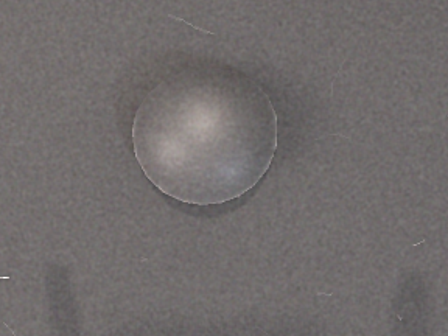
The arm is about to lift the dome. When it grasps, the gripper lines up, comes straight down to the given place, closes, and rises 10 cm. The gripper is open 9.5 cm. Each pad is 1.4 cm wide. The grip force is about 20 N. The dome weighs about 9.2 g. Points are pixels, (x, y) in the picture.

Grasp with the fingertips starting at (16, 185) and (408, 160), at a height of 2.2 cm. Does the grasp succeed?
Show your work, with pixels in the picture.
Way in: clear.
Between the pads: nothing. They close 0.3 cm short of it.
Answer: No
